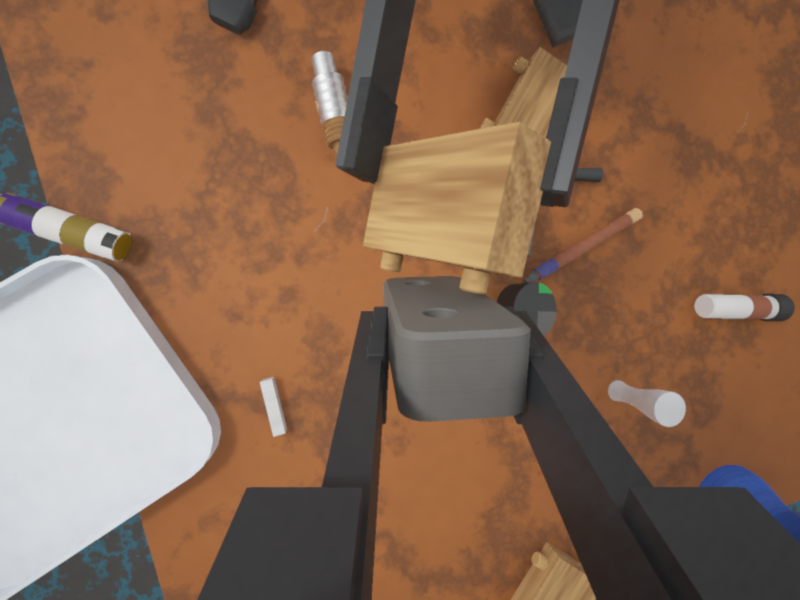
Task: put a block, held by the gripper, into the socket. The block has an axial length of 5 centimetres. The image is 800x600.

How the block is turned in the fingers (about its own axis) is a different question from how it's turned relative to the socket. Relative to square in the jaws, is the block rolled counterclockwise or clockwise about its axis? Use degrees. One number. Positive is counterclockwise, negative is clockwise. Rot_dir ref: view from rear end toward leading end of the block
-28.6
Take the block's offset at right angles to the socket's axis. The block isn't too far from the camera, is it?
Yes, it is.
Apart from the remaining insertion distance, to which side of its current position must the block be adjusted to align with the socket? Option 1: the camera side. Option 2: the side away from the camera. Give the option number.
1
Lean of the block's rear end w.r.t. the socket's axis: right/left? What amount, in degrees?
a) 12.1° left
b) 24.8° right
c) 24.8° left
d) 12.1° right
d
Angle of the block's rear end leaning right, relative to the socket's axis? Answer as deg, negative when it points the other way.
12.1
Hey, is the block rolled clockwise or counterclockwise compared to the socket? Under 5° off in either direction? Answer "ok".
Counterclockwise
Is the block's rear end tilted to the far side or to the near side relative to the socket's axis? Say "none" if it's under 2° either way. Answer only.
Far side
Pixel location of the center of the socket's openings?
(426, 295)
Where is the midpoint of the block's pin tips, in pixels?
(425, 279)
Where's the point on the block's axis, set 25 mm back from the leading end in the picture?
(440, 213)
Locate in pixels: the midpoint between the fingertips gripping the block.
(445, 186)
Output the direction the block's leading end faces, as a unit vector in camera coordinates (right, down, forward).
[-0.20, 0.97, 0.10]
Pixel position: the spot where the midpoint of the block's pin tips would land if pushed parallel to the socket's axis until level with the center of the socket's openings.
(425, 290)
